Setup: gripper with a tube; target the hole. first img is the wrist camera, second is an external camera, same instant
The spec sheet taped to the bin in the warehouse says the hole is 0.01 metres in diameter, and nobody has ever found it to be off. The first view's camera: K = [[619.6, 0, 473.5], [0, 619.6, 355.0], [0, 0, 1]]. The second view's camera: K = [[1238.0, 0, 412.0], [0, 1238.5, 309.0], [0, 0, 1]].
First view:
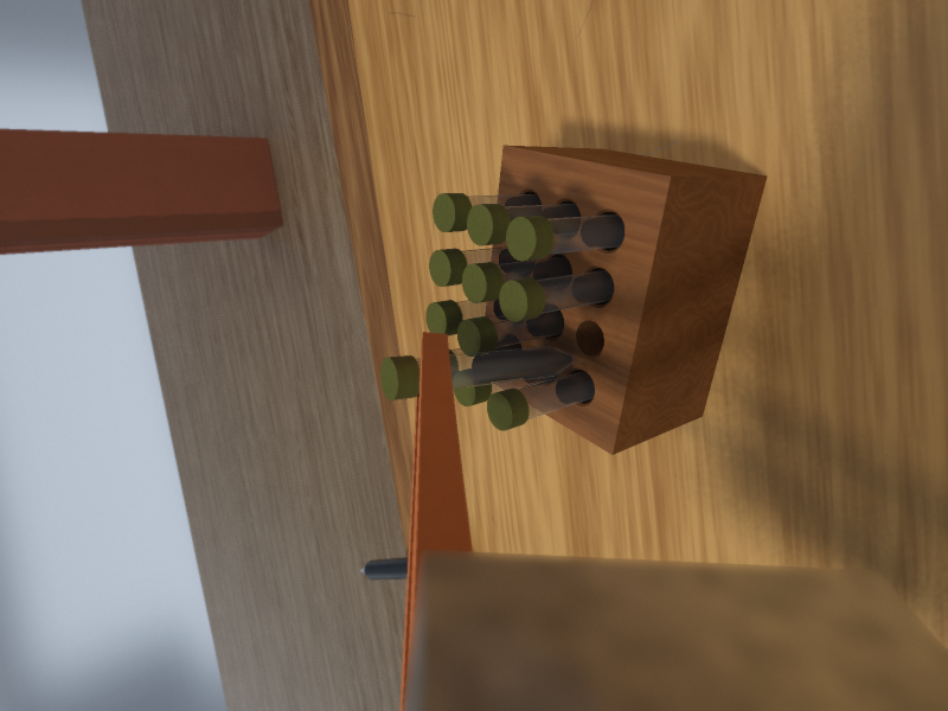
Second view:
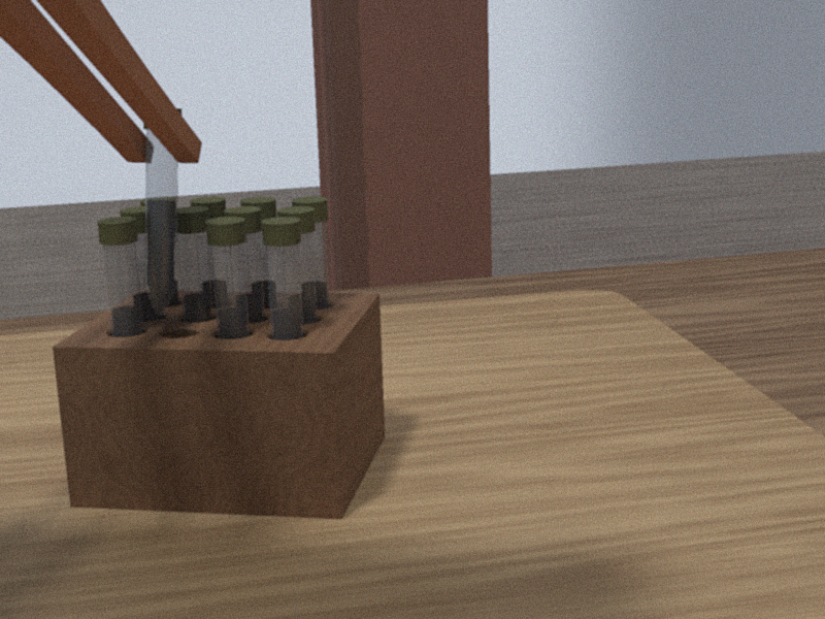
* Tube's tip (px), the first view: (572, 359)
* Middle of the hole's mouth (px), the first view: (588, 338)
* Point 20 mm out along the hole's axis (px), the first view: (535, 351)
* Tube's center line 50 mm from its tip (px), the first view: (405, 377)
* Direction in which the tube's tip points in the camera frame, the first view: [0.86, -0.08, 0.51]
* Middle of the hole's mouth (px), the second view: (179, 332)
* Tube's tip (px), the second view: (160, 313)
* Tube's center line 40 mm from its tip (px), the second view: (162, 162)
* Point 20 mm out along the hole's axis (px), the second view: (173, 258)
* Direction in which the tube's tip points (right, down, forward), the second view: [-0.04, 0.99, 0.13]
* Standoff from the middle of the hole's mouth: 5 mm
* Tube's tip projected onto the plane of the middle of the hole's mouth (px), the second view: (161, 331)
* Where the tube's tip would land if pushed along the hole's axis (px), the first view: (584, 355)
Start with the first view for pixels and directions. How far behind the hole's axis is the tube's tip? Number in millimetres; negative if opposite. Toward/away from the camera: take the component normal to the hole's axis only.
3
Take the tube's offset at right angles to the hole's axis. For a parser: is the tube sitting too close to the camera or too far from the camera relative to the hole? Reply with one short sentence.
It is too far from the camera.
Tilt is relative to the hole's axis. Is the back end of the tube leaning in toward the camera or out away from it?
away
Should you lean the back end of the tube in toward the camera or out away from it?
toward
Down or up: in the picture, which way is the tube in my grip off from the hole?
down
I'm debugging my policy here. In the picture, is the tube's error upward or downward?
Downward
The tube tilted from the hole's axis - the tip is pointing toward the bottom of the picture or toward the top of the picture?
Down
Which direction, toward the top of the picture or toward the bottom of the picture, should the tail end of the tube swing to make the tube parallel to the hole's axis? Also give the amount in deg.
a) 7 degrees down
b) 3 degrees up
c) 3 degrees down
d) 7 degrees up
a
